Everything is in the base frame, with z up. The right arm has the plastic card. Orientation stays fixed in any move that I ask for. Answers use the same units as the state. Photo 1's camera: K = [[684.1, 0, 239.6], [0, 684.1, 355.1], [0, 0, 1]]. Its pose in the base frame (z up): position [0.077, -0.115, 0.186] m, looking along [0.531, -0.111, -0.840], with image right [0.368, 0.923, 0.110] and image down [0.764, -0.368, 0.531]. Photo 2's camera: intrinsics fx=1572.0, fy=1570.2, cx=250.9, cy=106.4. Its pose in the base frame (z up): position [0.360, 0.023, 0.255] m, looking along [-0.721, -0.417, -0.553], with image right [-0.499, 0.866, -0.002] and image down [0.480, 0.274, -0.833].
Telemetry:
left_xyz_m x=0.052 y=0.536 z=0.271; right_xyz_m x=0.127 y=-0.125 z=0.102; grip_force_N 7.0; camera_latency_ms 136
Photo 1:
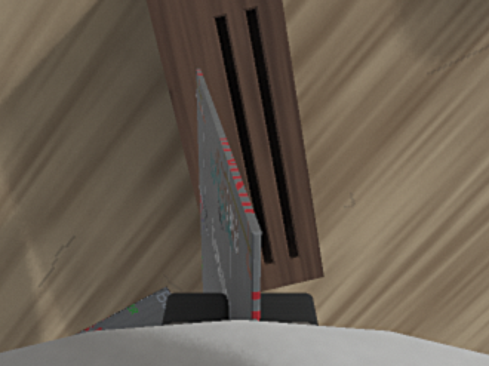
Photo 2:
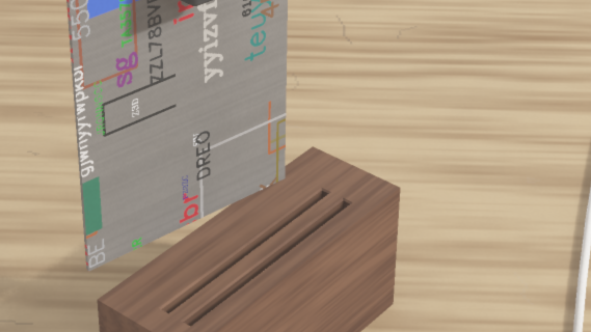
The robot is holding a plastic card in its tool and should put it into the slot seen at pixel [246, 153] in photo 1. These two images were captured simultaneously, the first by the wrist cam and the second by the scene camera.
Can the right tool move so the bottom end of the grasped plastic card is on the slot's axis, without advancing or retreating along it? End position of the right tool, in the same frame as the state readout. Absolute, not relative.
x=0.123 y=-0.112 z=0.102
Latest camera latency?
136 ms
